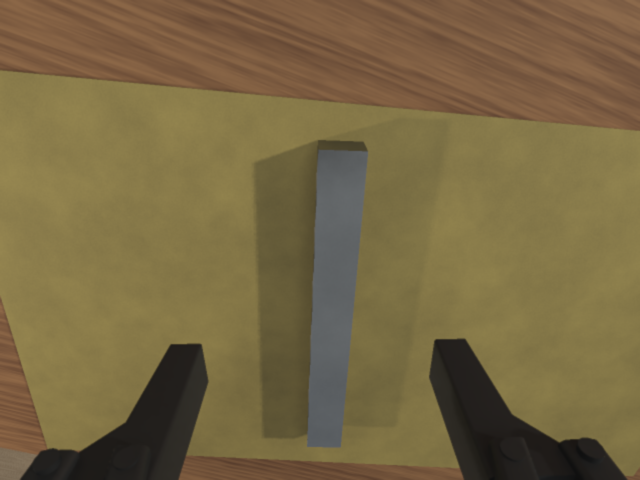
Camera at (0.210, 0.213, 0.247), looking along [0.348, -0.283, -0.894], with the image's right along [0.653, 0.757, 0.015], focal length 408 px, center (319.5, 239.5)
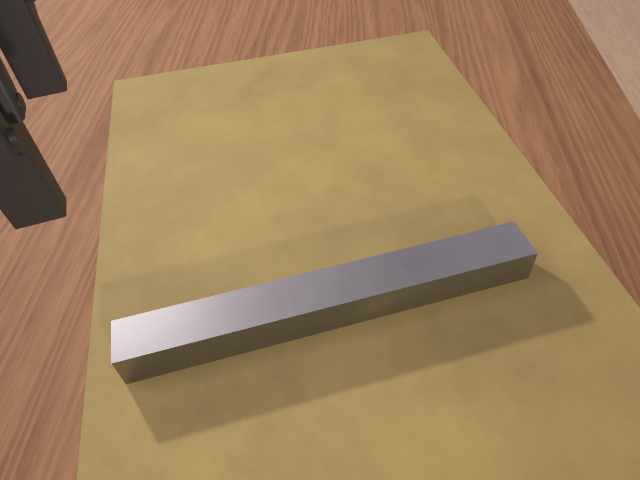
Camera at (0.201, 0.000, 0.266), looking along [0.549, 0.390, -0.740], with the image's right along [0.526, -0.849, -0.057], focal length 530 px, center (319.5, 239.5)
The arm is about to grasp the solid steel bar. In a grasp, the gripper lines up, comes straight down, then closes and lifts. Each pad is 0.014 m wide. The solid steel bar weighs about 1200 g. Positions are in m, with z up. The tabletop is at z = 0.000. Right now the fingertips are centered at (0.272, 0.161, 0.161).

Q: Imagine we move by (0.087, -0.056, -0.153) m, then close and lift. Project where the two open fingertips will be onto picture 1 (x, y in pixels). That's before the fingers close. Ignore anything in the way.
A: (292, 318) and (379, 317)

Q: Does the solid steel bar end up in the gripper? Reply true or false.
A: true
